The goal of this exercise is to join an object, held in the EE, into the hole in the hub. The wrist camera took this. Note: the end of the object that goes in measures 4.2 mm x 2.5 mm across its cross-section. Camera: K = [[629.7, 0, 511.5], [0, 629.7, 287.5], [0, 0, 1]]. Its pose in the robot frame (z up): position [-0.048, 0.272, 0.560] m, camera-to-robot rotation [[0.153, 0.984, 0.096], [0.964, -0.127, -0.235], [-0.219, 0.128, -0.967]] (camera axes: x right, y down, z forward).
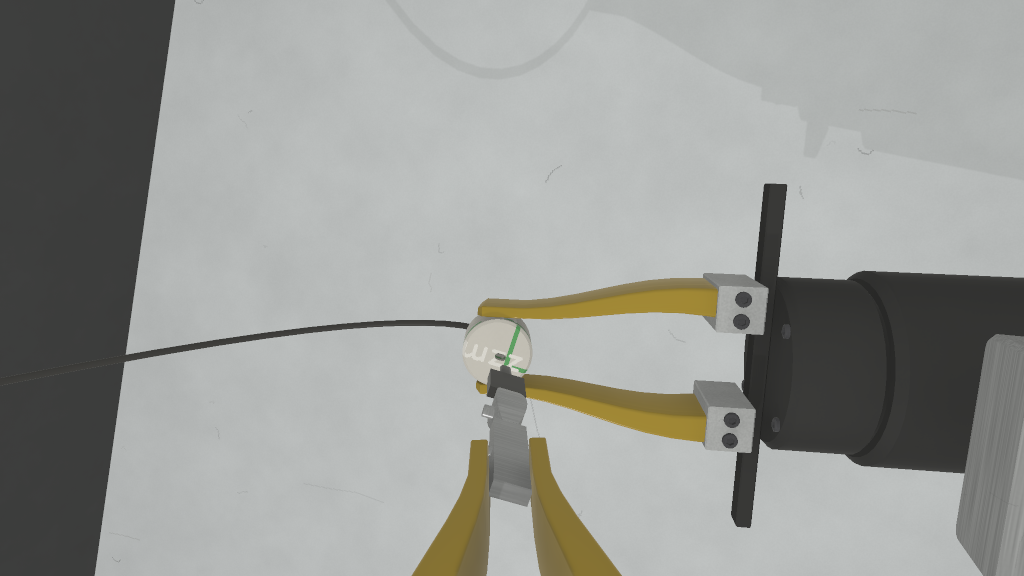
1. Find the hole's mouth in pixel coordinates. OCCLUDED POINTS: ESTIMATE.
(500, 357)
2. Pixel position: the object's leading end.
(505, 368)
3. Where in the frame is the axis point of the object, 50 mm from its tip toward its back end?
(507, 427)
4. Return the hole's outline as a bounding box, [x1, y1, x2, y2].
[494, 353, 505, 361]
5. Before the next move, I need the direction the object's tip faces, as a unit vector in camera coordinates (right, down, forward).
[-0.02, -0.21, 0.98]
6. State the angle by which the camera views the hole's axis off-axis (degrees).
19°
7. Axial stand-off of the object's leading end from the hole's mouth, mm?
13 mm
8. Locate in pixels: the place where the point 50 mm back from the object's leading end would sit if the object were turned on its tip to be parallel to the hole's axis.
(507, 428)
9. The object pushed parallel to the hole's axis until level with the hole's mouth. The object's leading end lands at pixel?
(504, 356)
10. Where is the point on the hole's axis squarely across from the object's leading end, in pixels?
(500, 369)
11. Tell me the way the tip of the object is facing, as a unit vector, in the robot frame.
[-0.11, -0.23, -0.97]
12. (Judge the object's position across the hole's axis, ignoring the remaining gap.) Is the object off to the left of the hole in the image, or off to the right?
It's off to the right.
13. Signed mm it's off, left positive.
-2 mm
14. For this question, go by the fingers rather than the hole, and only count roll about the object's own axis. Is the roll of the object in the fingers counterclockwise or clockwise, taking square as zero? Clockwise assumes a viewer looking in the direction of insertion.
clockwise
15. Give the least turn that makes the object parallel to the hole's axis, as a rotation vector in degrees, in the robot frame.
[0, 0, 0]
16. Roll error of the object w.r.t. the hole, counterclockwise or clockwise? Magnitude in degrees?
0°
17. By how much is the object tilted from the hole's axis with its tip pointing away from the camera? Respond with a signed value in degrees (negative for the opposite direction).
0
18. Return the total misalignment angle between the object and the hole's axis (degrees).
0°
